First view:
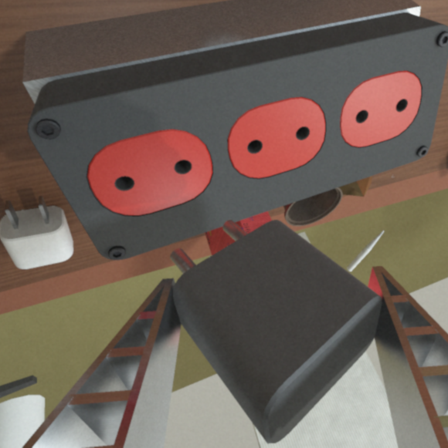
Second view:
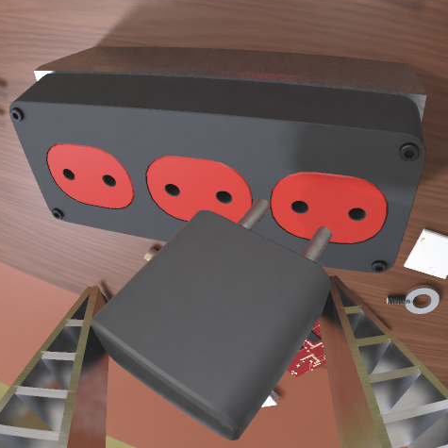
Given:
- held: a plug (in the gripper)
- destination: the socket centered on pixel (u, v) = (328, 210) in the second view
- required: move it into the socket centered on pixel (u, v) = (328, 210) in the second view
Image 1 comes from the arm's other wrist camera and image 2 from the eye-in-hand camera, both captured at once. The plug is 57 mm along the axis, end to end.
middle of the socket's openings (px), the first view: (154, 175)
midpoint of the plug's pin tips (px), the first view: (202, 238)
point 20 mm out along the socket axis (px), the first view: (161, 212)
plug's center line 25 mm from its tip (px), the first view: (248, 284)
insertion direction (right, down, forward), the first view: [-0.40, -0.54, 0.74]
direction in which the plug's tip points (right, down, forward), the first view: [-0.68, -0.40, 0.61]
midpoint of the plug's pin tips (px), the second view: (294, 217)
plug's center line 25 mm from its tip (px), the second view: (243, 282)
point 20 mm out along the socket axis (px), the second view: (321, 257)
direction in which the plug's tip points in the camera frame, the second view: [0.55, -0.55, 0.62]
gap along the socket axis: 20 mm
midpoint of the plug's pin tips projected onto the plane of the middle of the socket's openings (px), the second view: (304, 170)
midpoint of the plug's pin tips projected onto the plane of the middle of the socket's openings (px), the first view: (191, 201)

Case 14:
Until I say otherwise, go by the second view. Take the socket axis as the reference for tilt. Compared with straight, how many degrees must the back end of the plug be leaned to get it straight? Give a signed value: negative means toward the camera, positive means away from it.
-2°

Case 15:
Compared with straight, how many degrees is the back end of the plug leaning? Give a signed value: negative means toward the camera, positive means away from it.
+2°

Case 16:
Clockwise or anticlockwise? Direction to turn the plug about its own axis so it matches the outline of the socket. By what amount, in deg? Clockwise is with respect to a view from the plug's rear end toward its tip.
4° anticlockwise

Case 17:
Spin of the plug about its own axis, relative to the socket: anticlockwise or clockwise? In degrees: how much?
4° clockwise

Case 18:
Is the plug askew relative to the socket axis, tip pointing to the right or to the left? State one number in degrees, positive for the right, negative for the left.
19

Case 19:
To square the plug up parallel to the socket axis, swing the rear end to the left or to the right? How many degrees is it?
19° right

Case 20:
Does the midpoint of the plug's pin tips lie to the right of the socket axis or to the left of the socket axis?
left

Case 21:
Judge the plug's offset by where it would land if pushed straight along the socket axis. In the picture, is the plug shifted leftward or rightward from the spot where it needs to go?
It's shifted leftward.

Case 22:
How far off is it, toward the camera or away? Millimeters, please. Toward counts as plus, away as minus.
+15 mm

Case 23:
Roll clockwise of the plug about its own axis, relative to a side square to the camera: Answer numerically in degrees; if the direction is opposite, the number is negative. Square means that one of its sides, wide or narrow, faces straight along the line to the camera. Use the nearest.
-19

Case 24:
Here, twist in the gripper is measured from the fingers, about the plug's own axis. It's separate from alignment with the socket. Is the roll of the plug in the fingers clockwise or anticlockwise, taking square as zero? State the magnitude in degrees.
2° anticlockwise

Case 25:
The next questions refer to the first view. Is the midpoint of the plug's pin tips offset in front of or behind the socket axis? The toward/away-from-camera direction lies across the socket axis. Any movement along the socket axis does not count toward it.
behind

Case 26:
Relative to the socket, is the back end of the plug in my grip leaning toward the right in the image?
Yes
